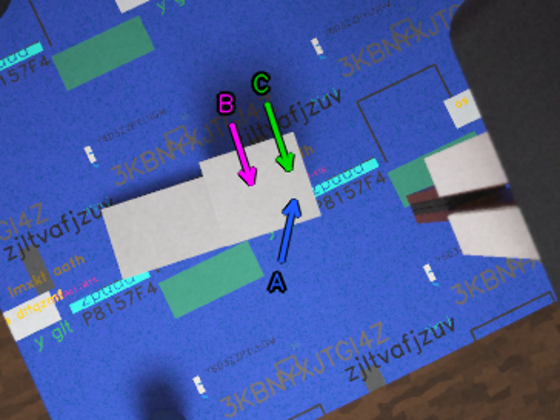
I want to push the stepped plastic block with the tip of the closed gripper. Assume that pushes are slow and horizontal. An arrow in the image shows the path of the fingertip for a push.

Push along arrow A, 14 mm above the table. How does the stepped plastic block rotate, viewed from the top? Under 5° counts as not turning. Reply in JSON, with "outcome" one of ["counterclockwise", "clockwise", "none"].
{"outcome": "counterclockwise"}
